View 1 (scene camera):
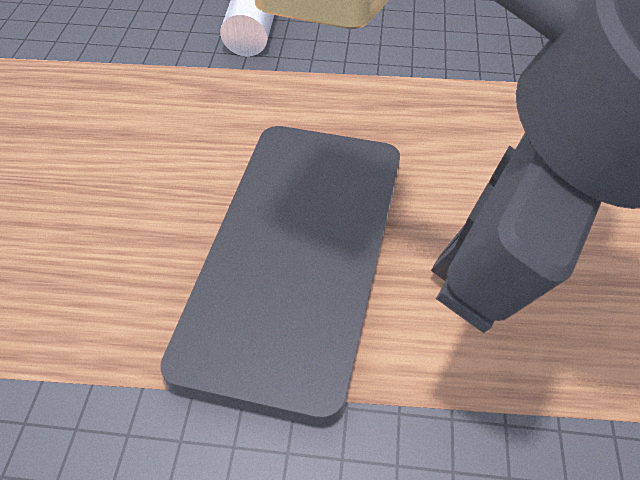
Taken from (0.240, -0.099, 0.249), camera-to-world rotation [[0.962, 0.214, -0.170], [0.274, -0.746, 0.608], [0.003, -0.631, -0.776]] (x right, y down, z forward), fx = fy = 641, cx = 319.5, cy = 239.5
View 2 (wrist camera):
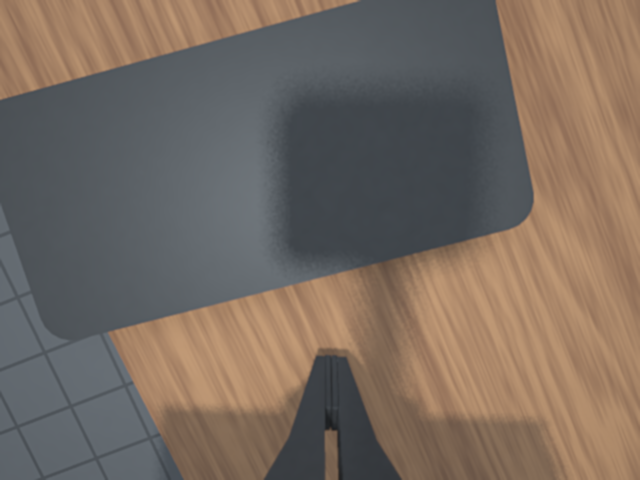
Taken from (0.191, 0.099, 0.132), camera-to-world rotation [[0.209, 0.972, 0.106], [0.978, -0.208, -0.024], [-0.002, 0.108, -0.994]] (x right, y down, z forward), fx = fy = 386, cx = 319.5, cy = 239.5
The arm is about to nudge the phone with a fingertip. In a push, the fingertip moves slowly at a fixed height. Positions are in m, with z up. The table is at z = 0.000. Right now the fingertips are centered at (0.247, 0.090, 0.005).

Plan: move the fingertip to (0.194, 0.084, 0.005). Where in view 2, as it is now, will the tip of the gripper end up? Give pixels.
(279, 216)

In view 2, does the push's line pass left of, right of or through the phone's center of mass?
Through it

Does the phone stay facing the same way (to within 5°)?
Yes.
